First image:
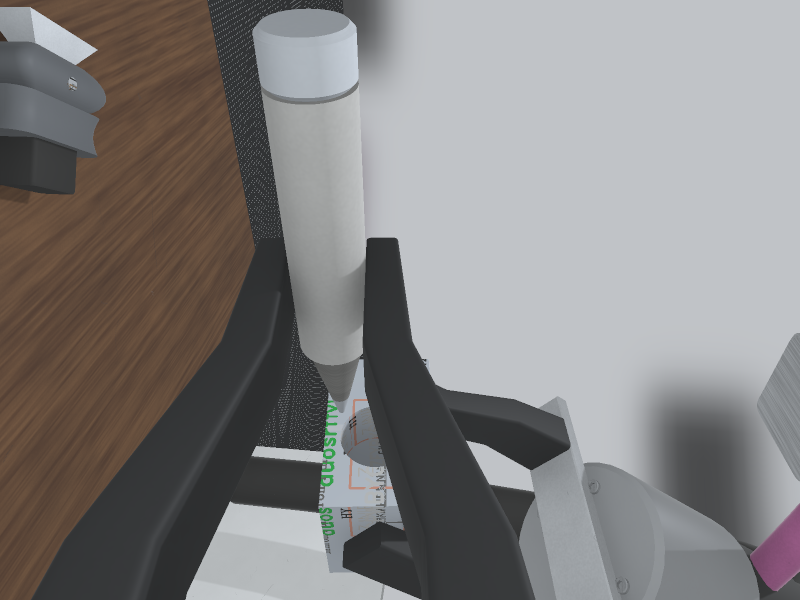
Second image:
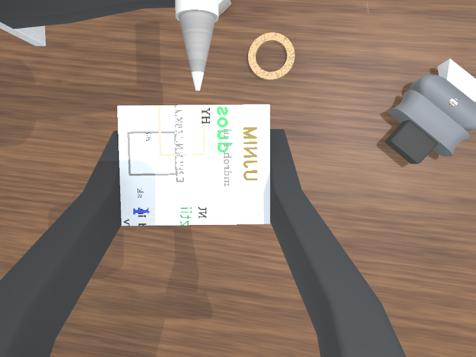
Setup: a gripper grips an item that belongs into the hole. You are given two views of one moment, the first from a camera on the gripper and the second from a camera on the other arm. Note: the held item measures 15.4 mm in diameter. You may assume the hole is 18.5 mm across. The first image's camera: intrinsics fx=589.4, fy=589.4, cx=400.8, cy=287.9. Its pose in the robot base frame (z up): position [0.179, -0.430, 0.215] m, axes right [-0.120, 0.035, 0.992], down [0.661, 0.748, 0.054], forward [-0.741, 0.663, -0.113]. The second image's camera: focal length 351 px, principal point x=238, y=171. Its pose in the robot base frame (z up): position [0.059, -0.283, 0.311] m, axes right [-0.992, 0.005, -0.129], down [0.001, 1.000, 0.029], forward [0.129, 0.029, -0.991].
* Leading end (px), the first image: x=341, y=410
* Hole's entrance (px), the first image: x=376, y=435
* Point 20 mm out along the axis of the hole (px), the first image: x=374, y=386
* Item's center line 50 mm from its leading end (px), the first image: x=326, y=253
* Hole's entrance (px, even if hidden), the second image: x=189, y=110
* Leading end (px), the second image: x=197, y=90
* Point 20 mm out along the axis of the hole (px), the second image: x=188, y=50
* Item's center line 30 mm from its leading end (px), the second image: x=197, y=6
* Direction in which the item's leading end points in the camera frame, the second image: [0.00, 1.00, 0.07]
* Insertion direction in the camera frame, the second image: [0.01, 1.00, 0.07]
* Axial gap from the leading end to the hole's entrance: 7.8 mm
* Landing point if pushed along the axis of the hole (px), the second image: x=198, y=112
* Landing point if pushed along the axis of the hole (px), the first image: x=343, y=428

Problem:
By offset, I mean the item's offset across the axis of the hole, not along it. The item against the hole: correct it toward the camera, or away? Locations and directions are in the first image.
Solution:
toward the camera

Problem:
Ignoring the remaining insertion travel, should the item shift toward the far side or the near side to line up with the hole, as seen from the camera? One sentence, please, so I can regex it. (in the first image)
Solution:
It should shift toward the near side.

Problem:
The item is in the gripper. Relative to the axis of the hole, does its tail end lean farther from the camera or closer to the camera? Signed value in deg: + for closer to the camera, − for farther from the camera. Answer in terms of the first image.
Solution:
-1
